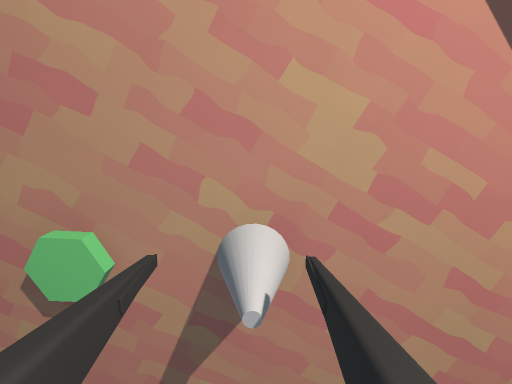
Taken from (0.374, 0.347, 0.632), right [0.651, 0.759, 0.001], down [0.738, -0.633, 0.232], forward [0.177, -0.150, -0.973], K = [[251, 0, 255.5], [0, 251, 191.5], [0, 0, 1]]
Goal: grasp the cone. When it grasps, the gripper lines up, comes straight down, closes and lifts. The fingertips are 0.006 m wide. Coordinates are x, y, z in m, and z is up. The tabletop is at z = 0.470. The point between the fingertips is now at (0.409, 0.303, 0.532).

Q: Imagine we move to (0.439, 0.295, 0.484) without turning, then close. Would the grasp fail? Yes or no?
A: No

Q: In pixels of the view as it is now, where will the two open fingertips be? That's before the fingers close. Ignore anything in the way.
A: (210, 262) and (310, 263)

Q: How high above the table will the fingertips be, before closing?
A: 0.014 m

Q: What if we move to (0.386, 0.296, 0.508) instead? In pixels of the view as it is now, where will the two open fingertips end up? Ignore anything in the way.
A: (133, 214) and (259, 215)

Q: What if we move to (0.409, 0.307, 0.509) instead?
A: (178, 233) and (302, 235)
